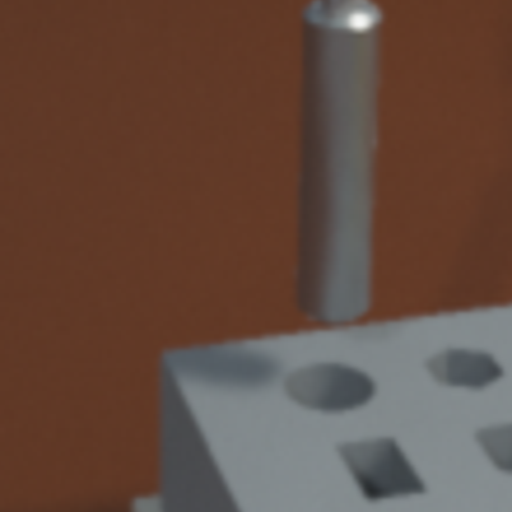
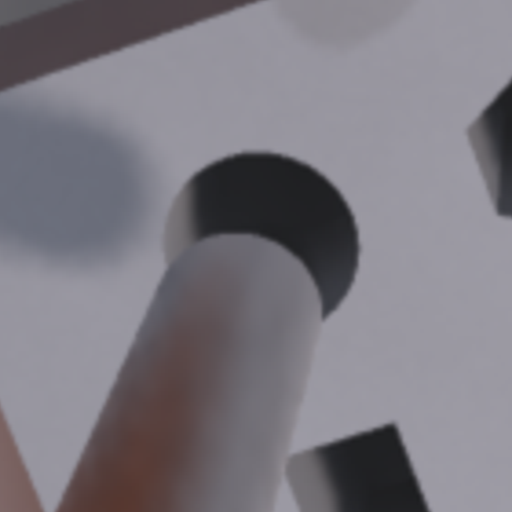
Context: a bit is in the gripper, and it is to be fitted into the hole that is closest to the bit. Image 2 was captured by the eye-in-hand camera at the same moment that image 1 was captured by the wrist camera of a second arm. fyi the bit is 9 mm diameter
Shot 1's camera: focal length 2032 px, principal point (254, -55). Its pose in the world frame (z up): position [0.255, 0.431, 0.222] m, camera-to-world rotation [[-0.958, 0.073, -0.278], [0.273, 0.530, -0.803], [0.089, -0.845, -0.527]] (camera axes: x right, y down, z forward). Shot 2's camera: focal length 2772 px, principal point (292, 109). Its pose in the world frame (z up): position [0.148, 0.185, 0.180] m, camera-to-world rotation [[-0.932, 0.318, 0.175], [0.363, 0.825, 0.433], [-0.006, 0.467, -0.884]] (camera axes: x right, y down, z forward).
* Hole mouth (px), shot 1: (329, 386)
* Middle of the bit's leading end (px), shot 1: (332, 308)
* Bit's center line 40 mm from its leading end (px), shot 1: (342, 1)
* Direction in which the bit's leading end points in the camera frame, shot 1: [-0.02, 0.95, 0.32]
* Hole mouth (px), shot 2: (260, 246)
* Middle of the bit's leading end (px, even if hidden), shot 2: (240, 308)
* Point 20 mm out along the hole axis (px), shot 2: (219, 367)
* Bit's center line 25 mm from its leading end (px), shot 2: (175, 490)
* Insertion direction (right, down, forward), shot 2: [0.09, -0.26, 0.96]
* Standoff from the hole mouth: 11 mm
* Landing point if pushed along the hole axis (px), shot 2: (261, 246)
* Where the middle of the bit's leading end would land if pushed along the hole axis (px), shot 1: (329, 386)
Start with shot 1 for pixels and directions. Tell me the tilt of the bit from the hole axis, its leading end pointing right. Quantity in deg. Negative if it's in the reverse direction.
0
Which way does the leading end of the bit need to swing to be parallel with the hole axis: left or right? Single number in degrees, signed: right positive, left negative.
0
